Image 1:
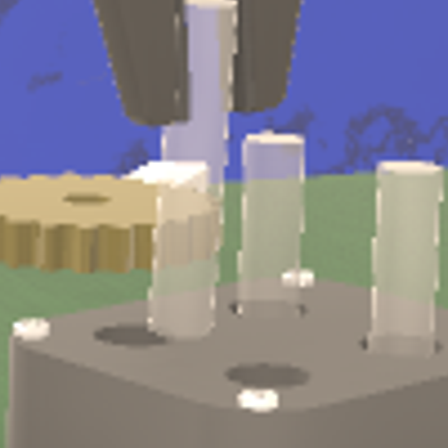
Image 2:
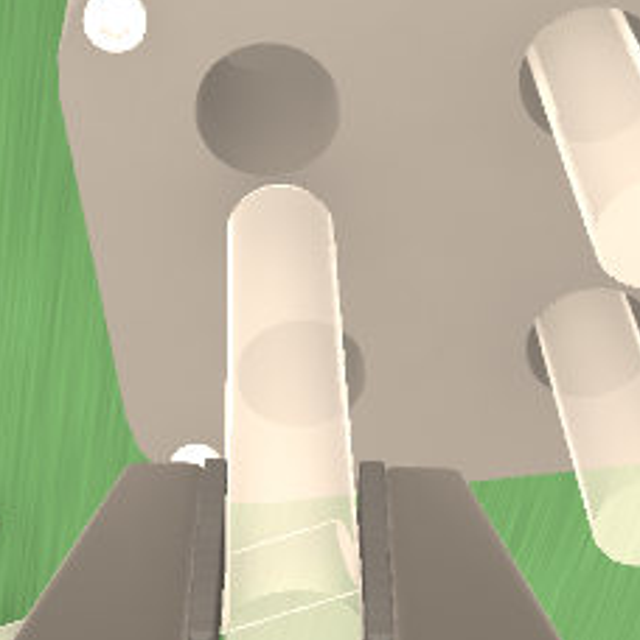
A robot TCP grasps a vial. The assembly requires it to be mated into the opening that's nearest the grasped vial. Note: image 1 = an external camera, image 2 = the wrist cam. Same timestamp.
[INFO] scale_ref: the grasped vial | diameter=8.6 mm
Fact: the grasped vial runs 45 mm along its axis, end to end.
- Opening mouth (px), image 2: [267, 111]
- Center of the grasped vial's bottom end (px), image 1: [180, 330]
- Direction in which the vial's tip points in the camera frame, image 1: [-0.08, 0.98, 0.19]
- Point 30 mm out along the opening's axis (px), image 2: [278, 314]
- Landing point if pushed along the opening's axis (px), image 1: [179, 349]
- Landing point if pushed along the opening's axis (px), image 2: [279, 208]
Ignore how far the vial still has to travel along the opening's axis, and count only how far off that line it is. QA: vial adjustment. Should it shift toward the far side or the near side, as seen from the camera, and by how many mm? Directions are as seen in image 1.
Far side, 6.6 mm
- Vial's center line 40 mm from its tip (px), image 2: [293, 576]
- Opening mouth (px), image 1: [135, 335]
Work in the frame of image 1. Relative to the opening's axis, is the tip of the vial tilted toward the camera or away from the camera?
Away
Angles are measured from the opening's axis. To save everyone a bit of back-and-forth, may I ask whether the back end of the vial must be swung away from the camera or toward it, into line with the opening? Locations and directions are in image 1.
Away
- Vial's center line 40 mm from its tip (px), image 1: [202, 39]
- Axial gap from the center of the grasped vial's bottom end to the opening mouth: 2.6 mm
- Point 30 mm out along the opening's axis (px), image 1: [142, 120]
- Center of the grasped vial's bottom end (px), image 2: [280, 224]
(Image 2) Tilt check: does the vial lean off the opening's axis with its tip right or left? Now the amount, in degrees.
Right, 1 deg
